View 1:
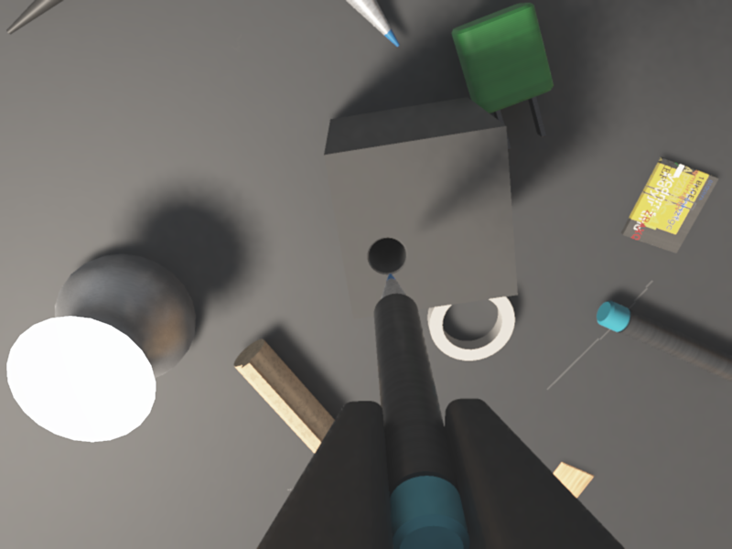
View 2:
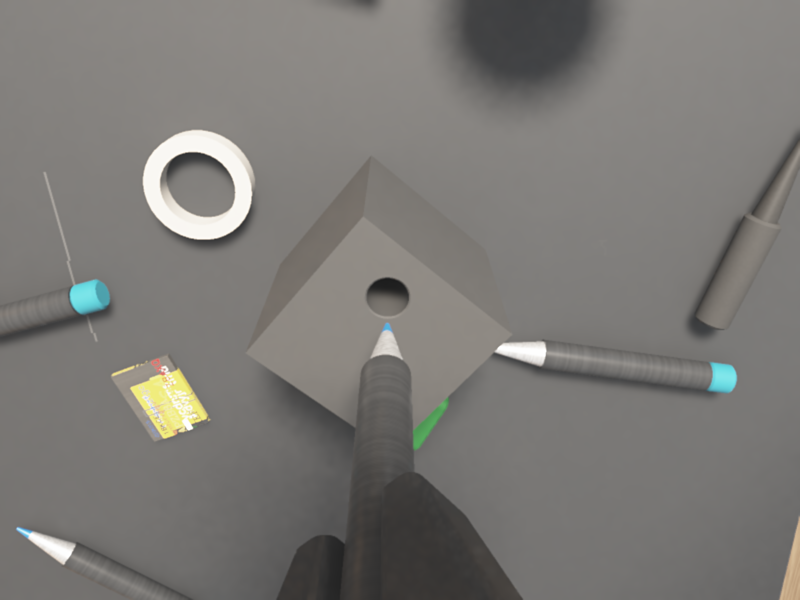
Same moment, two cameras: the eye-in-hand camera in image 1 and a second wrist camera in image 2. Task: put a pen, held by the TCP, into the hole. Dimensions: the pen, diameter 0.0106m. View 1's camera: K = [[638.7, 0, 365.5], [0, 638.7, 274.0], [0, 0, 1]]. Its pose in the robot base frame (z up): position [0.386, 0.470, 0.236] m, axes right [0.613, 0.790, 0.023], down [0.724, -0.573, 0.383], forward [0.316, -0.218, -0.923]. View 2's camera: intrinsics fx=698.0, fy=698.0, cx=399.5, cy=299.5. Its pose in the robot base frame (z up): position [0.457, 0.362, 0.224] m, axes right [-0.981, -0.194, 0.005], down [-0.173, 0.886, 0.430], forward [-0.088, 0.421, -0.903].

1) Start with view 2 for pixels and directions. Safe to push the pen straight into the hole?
Yes. It's lined up and straight, so slide it straight in.
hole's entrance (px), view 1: [387, 255]
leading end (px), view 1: [390, 275]
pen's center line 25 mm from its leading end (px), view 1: [396, 317]
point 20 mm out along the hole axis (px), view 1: [391, 283]
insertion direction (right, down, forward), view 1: [-0.02, -0.38, 0.92]
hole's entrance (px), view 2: [387, 298]
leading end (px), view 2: [387, 325]
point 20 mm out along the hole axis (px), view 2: [386, 335]
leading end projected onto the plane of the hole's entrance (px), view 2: [387, 298]
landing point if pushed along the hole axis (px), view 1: [387, 255]
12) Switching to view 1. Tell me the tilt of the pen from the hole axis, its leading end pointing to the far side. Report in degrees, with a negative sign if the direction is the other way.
-0.2
